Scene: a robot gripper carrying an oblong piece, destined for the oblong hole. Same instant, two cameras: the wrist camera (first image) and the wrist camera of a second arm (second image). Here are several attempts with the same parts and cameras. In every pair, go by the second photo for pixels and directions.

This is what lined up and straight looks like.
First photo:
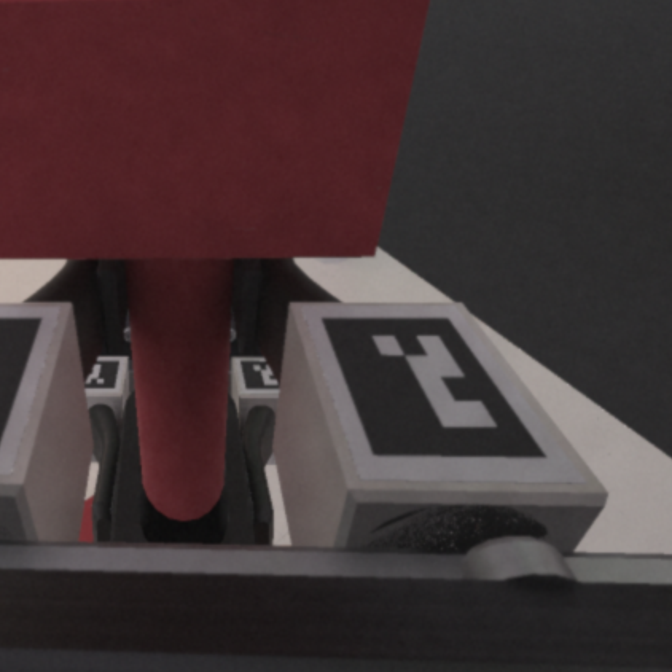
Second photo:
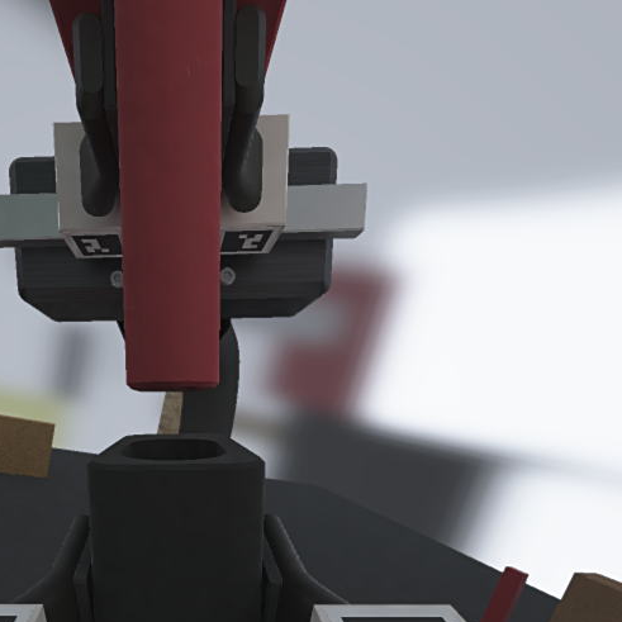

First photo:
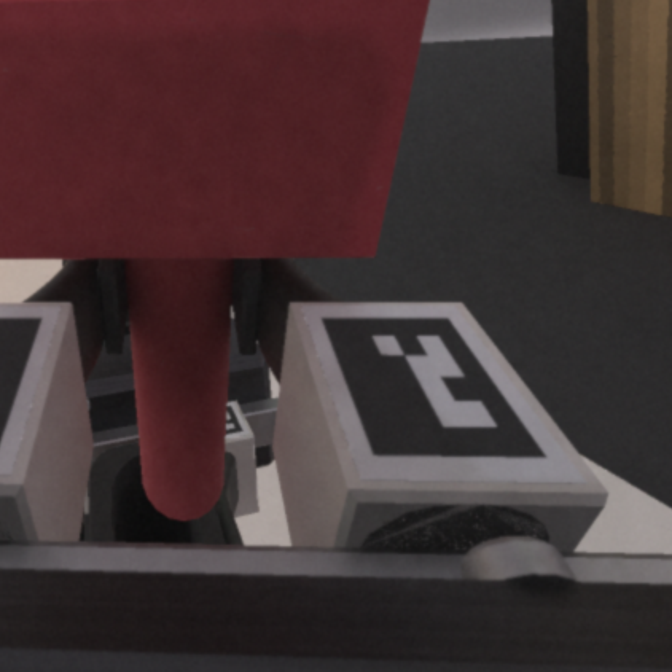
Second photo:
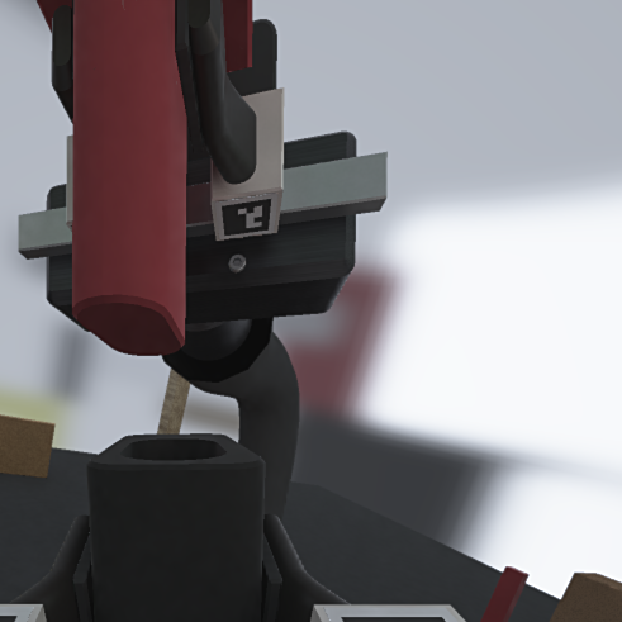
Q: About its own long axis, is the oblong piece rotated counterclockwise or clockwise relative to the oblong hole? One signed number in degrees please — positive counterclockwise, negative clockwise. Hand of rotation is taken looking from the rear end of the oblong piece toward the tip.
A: -12
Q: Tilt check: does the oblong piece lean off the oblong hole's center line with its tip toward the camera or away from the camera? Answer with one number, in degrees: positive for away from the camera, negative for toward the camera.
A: -8
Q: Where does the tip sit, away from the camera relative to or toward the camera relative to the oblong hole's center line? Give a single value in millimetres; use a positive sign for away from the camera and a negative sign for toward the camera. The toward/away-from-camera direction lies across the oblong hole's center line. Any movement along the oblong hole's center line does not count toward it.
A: -1.6
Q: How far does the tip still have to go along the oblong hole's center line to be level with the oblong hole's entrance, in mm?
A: 21.3 mm

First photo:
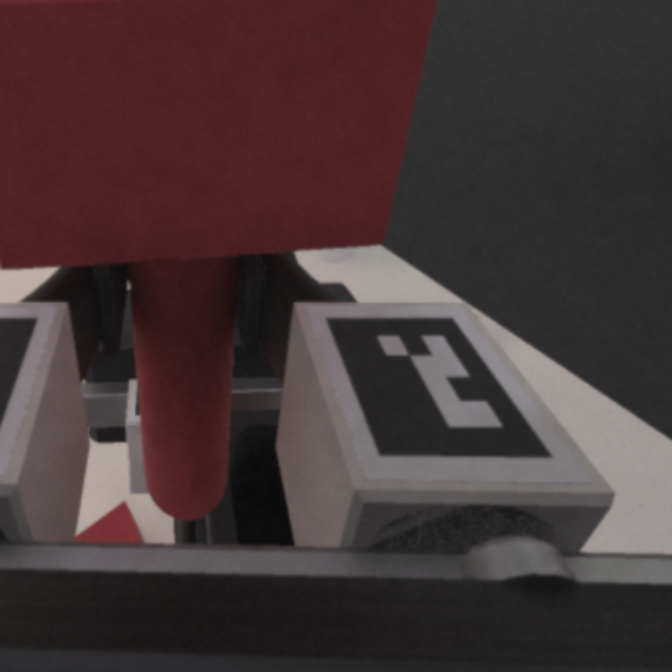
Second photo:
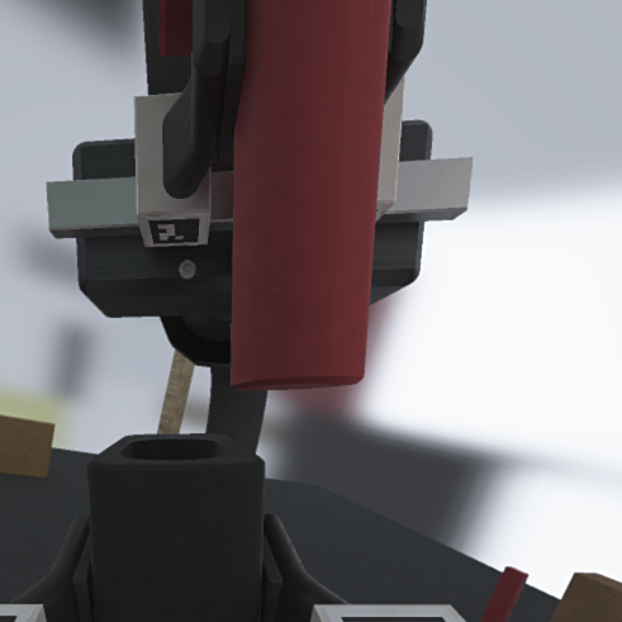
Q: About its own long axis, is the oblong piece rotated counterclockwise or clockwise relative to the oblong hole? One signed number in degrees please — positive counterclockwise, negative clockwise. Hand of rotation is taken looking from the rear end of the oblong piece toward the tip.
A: 3
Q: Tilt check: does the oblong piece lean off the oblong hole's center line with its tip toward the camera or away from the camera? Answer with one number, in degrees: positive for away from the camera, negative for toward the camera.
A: 0
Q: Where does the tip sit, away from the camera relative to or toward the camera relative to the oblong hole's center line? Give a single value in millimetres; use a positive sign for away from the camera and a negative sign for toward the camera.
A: -4.6
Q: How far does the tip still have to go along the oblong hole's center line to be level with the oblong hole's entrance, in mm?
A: 11.1 mm
